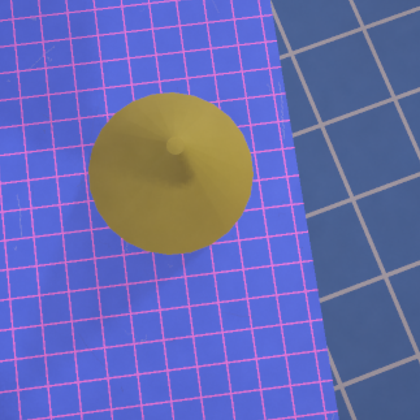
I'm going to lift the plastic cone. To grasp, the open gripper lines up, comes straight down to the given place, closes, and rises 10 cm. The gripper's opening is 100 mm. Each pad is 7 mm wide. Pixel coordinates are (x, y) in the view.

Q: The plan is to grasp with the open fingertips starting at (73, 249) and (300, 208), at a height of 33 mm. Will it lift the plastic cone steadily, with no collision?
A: No.
